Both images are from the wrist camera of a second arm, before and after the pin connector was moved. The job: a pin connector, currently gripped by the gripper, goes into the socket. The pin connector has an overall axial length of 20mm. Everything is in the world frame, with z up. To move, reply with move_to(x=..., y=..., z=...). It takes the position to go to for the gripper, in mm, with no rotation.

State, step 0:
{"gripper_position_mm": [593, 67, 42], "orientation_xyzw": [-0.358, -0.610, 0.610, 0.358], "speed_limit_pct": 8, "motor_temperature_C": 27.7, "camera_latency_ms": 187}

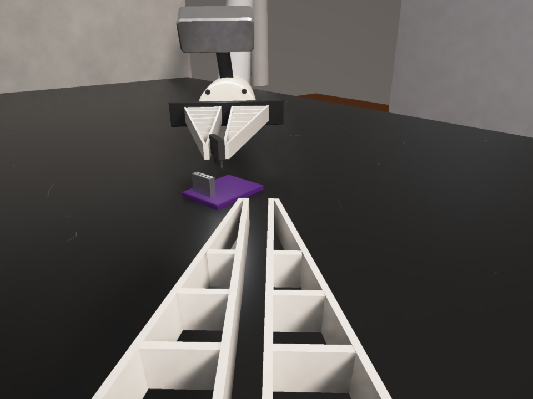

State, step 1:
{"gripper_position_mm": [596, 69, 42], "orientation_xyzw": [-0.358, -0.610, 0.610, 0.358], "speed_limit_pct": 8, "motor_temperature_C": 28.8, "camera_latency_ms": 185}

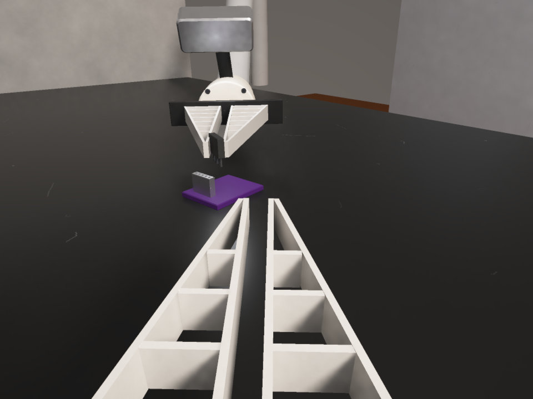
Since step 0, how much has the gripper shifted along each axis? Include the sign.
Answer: [3, 2, 0]
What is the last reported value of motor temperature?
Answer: 28.8 C
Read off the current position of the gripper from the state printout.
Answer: [596, 69, 42]
